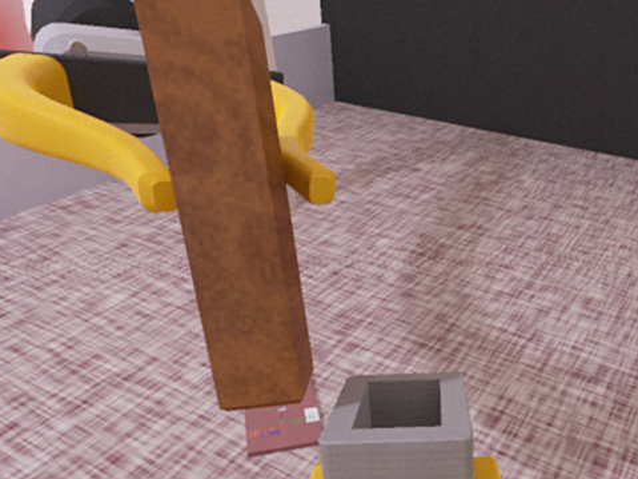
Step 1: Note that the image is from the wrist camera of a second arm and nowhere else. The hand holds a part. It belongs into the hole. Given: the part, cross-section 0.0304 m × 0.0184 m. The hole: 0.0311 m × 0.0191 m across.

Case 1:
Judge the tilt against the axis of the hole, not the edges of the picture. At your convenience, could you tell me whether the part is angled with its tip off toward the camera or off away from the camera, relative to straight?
Toward
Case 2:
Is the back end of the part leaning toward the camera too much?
No
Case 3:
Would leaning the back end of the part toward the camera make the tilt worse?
No
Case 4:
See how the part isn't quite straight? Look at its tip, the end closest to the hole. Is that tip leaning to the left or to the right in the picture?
Right
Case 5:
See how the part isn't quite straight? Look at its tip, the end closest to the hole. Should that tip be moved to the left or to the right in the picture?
Left
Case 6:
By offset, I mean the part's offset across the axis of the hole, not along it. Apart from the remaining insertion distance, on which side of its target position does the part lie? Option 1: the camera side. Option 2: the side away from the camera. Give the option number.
2
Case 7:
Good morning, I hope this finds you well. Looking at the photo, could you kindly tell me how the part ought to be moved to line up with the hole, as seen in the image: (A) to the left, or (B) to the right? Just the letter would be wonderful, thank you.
B
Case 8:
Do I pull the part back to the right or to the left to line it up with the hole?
right
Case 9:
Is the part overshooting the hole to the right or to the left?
left
